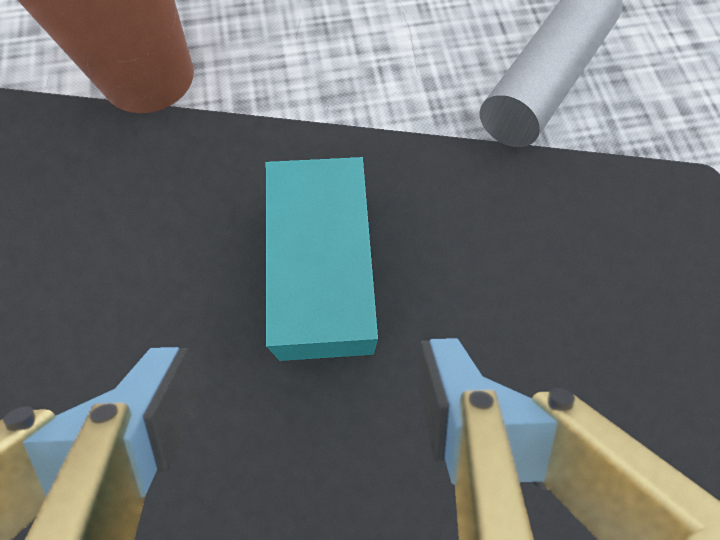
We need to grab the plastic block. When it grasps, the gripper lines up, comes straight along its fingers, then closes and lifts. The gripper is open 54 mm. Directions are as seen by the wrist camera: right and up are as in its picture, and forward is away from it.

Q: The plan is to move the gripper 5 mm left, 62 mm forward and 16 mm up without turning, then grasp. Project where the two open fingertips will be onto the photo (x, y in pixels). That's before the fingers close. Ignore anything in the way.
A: (239, 293) and (383, 289)

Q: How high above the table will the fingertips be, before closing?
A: 43 mm

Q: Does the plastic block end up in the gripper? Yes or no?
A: No

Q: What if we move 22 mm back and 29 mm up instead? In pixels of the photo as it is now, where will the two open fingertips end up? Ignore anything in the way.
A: (151, 249) and (433, 242)

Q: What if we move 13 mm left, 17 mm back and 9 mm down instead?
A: (96, 435) and (364, 425)
